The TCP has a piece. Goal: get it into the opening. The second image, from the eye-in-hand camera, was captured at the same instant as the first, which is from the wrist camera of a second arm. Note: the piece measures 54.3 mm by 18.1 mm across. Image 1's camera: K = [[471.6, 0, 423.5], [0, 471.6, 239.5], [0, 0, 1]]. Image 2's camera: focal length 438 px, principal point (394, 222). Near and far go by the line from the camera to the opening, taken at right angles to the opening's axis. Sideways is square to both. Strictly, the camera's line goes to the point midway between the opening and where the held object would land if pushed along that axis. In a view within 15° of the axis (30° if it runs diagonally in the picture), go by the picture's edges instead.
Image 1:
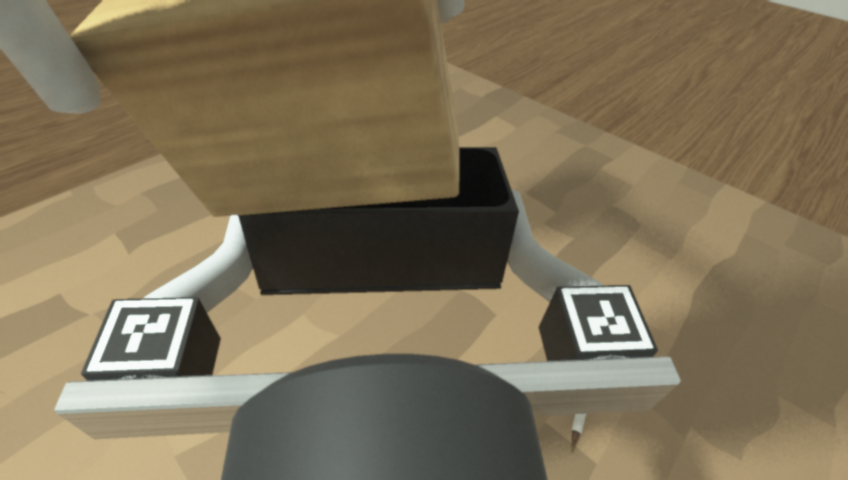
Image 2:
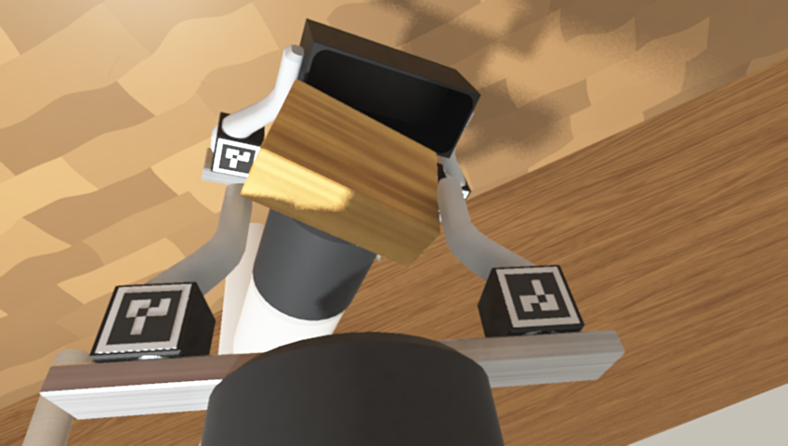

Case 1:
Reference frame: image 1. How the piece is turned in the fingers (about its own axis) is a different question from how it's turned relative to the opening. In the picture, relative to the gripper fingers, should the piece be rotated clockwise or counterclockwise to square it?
It should be rotated counterclockwise.

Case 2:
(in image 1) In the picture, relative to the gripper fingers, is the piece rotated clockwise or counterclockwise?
It's rotated clockwise.

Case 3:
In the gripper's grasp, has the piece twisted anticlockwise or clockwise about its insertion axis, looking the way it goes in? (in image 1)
Clockwise

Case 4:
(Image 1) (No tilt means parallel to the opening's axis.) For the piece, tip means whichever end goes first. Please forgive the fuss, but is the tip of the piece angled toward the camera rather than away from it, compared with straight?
No

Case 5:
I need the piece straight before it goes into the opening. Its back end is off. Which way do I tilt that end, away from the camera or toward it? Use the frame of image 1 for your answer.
Away from the camera.

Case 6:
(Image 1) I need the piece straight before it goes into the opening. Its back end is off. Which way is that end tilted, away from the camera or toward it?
Toward the camera.

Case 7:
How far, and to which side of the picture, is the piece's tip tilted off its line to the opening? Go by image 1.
14.1° to the right

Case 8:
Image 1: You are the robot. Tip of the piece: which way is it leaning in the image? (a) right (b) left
a

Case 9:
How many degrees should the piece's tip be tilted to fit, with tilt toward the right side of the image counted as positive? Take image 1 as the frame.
-14.1°

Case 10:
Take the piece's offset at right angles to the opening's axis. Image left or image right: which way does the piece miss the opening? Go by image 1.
Image left

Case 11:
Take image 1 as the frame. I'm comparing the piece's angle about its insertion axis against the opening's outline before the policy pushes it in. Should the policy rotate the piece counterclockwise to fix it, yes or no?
Yes.

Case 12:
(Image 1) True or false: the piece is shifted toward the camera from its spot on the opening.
True
